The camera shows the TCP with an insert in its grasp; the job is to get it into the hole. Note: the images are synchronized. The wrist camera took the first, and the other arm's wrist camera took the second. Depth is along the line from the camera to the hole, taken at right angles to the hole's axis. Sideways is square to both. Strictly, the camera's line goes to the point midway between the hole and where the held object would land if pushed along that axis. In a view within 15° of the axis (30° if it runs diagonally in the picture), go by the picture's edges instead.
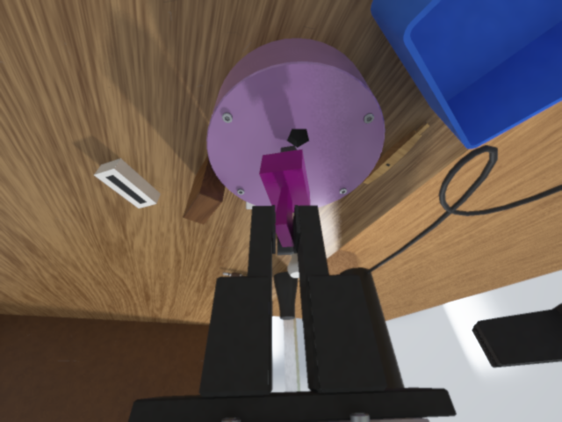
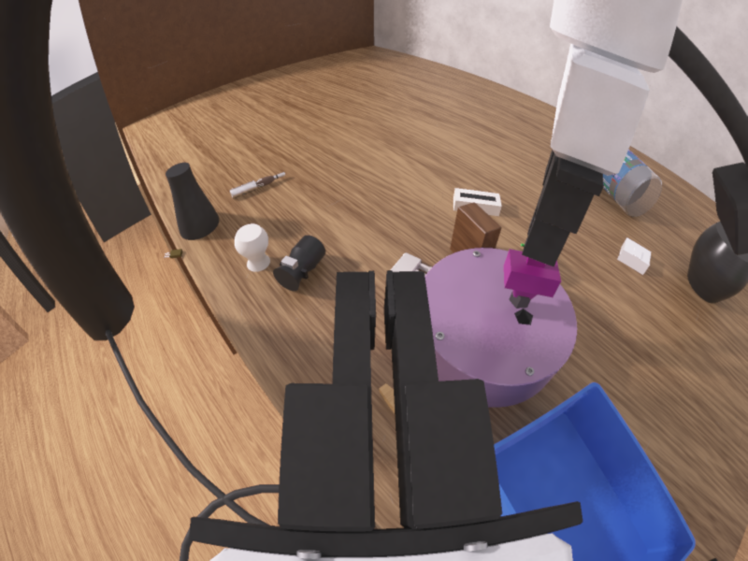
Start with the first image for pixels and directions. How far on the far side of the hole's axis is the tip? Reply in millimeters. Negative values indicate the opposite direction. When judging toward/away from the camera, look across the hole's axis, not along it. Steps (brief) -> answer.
The first image: tip at (289, 153), hole at (298, 137)
The second image: tip at (518, 301), hole at (524, 317)
Let g be the gap along the axis, d the offset away from the first image's camera, and s the offset to the right in the first image
s ≈ -6.7 mm
In the first image it looks 9.0 mm out along the axis: 0.56 g + 0.83 d + 0.03 s = 9.0
In the second image it looks 7.4 mm out along the axis: 0.65 g - 0.25 d - 0.72 s = 7.4
Solving: g = 6.5 mm, d = 6.7 mm
Answer: +6.7

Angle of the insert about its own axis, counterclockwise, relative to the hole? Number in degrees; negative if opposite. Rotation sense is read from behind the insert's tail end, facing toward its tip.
+14

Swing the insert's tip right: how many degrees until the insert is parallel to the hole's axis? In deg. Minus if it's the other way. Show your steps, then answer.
Tip at (289, 153)
50 mm back along its center line: (285, 216)
If it were straight, that would be at (294, 216)
The difference has a component of 8.9 px left
At about 1.98 px/mm, that's 8.9 / 1.98 = 4.5 mm
Its tail end leans asin(4.5 / 50) = 5° that way, so its tip points right
Answer: -5
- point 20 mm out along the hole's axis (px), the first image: (300, 157)
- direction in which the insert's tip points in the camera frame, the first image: [0.06, -0.79, 0.61]
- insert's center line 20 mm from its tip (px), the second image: (527, 281)
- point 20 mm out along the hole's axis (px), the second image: (533, 299)
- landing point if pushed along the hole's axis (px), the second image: (515, 307)
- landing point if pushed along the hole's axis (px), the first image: (289, 147)

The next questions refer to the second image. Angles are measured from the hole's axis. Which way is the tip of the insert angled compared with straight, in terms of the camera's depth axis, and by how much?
Toward the camera, 5°

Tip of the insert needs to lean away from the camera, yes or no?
Yes
